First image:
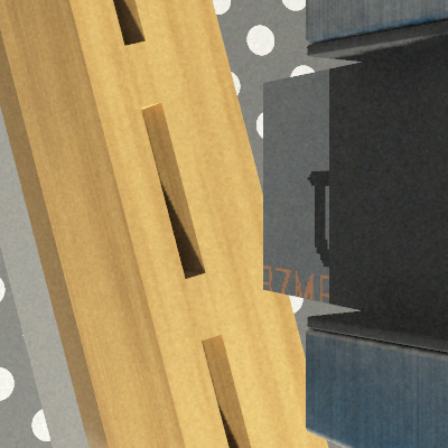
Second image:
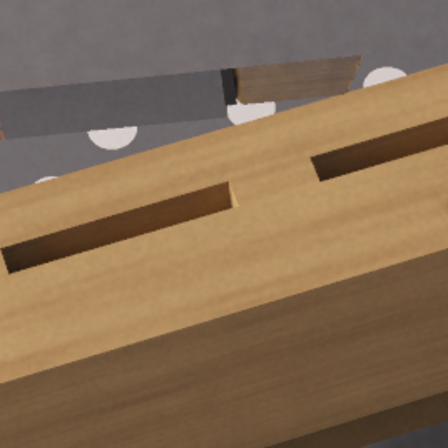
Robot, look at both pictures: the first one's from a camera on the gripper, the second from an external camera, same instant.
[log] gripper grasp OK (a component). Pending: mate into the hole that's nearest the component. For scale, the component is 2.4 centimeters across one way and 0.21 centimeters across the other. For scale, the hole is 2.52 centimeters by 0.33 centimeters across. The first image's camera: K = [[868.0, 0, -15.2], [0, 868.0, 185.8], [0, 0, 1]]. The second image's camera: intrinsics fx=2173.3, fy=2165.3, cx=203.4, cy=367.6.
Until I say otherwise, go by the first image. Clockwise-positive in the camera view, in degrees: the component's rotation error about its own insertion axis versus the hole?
14°
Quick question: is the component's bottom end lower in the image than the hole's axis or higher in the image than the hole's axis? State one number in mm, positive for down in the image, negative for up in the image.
1
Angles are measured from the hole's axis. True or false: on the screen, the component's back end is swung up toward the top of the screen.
False
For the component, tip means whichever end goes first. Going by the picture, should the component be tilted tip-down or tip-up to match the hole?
tip-down
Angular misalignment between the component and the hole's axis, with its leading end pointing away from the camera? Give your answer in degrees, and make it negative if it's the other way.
-1
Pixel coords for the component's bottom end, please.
(270, 186)
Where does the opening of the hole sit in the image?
(173, 190)
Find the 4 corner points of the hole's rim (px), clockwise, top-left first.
(140, 107), (161, 102), (205, 273), (185, 279)
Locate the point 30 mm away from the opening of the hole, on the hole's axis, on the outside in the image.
(290, 176)
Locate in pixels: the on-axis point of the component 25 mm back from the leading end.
(426, 186)
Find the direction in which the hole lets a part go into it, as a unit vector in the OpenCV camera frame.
[-0.21, 0.05, 0.98]
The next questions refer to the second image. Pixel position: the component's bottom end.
(101, 121)
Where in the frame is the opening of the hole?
(119, 227)
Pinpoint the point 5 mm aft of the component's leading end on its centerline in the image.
(95, 94)
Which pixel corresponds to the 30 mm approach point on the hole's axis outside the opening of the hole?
(103, 68)
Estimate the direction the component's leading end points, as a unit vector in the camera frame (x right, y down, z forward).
[0.07, 0.41, 0.91]
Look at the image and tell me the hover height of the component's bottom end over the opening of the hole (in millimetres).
23 mm
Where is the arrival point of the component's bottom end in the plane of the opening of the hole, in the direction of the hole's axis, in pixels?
(114, 240)
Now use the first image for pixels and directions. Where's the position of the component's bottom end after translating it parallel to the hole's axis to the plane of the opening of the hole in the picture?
(183, 195)
